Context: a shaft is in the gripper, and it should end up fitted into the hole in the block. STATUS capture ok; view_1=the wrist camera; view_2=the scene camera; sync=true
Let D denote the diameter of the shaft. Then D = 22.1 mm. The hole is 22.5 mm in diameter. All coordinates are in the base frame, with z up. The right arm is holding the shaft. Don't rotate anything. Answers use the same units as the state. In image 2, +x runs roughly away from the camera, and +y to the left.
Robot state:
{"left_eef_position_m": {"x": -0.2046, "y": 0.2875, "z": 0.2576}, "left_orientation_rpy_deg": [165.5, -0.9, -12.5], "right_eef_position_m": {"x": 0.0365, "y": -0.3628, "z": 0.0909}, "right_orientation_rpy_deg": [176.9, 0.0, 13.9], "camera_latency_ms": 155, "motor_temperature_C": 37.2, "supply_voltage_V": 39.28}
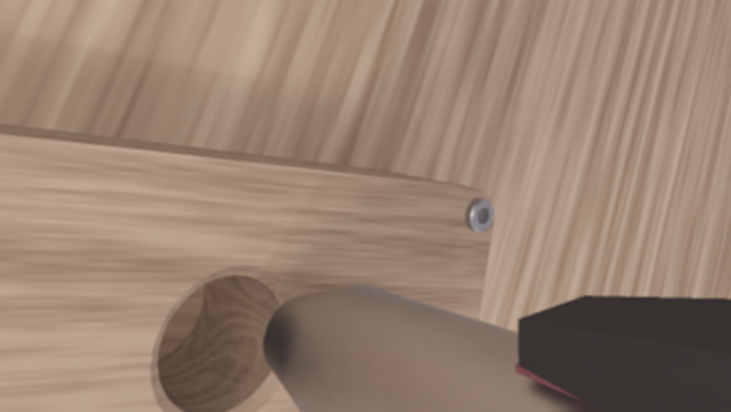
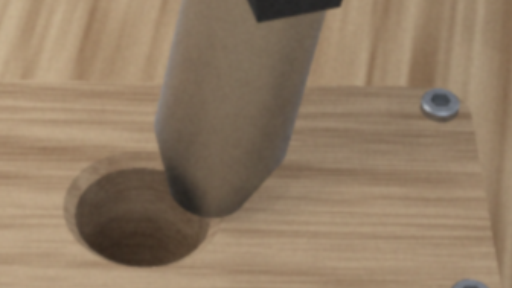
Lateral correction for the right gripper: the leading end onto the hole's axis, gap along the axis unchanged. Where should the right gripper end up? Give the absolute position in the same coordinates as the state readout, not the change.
{"x": 0.0342, "y": -0.3523, "z": 0.0909}

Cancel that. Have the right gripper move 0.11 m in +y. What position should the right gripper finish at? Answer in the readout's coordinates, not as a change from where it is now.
{"x": 0.0365, "y": -0.2528, "z": 0.0909}
